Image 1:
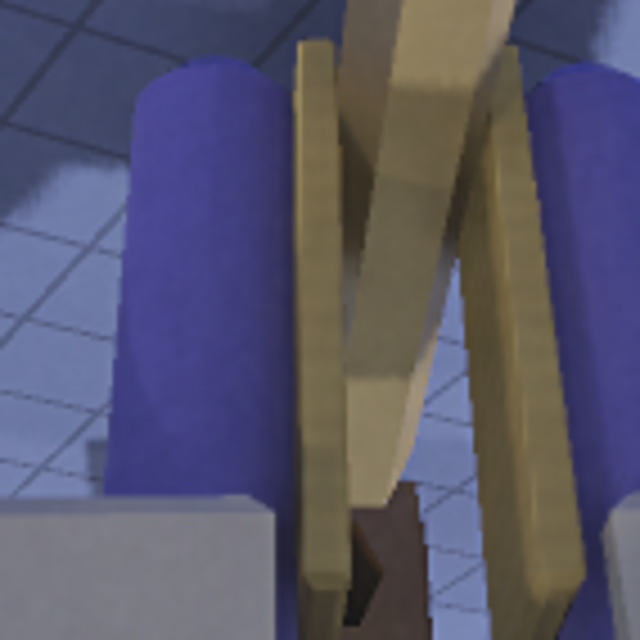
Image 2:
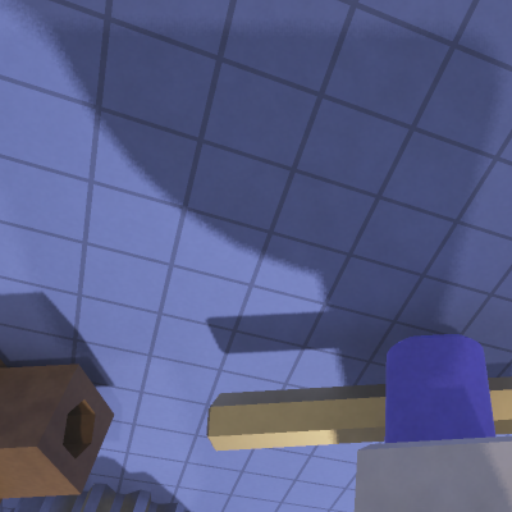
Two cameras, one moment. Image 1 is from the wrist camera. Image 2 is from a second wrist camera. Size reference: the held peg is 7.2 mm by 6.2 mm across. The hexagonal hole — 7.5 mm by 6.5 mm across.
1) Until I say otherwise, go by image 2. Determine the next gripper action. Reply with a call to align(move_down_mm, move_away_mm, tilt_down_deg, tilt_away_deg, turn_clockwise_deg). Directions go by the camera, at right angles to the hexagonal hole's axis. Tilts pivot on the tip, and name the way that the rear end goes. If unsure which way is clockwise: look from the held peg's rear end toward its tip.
align(0.0, -0.1, 0, 0, 0)
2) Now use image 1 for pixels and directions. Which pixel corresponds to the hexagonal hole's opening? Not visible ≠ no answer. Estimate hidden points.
(329, 572)
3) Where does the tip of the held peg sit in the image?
(351, 454)
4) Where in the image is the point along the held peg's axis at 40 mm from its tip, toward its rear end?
(423, 48)
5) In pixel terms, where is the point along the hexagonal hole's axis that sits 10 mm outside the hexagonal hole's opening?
(340, 509)
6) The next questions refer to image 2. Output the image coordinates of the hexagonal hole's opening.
(79, 428)
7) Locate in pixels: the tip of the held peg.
(214, 421)
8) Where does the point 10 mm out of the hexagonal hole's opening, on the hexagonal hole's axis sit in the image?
(155, 424)
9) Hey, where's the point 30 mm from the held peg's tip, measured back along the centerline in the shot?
(440, 408)
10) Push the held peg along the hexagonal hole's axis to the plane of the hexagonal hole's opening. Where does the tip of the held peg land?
(80, 429)
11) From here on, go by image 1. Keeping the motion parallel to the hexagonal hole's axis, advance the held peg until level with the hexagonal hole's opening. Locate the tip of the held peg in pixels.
(330, 572)
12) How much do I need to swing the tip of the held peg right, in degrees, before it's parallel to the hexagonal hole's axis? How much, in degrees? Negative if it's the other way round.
0
